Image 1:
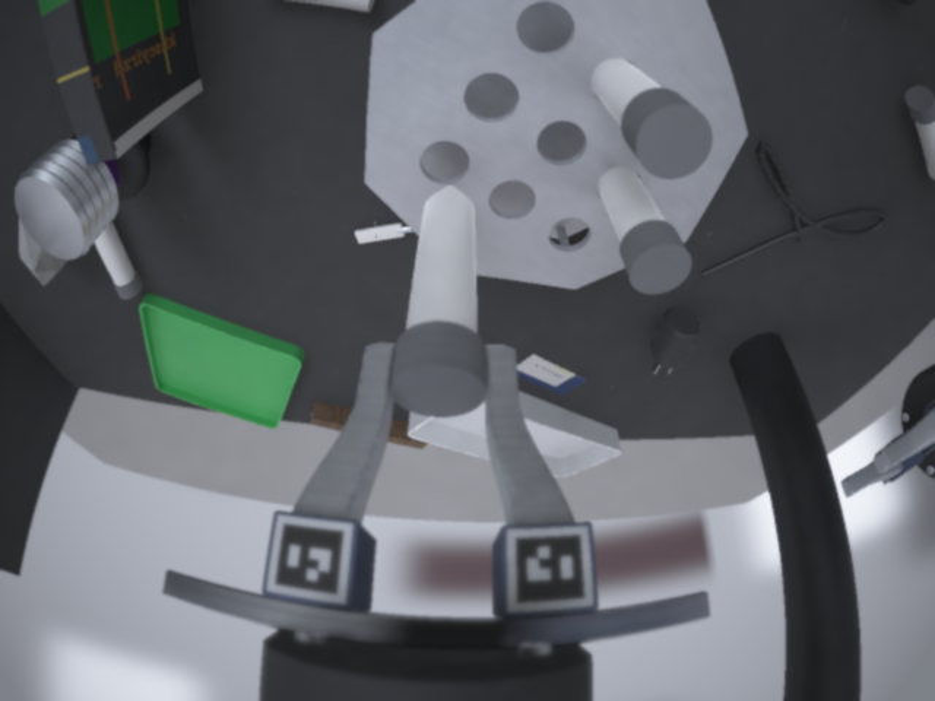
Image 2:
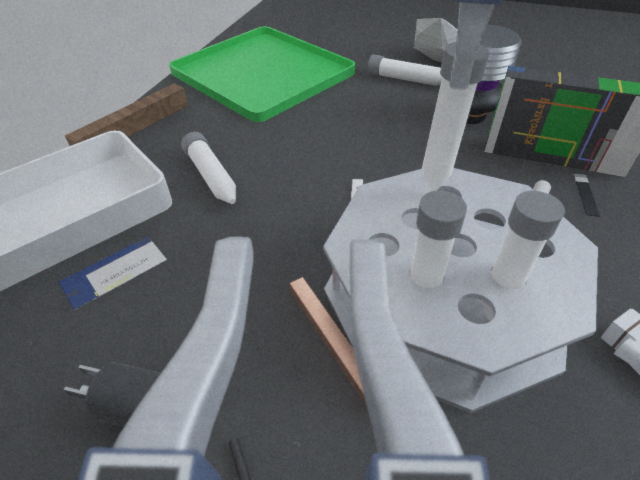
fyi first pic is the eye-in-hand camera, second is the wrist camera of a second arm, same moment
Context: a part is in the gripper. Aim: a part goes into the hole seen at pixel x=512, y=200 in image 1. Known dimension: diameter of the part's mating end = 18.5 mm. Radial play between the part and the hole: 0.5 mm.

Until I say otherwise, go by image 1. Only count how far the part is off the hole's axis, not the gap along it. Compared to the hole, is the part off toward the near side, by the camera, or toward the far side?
Toward the near side, 8 mm.
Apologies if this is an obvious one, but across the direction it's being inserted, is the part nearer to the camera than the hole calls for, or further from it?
nearer
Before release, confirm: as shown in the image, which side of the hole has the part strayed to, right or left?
Left
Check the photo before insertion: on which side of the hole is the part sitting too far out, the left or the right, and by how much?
The left, 25 mm
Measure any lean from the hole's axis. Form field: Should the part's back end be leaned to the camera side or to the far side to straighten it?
The back end should be leaned 2° to the far side.
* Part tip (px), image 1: (450, 190)
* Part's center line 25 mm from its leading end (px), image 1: (448, 225)
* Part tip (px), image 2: (431, 190)
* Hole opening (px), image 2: (416, 218)
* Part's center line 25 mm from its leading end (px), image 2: (439, 159)
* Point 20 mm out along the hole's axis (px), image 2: (421, 194)
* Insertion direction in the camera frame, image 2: [0.02, 0.70, 0.72]
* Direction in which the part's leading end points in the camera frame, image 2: [-0.02, 0.69, 0.72]
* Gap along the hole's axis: 4 mm
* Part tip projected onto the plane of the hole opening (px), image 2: (430, 194)
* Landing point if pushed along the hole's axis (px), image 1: (451, 185)
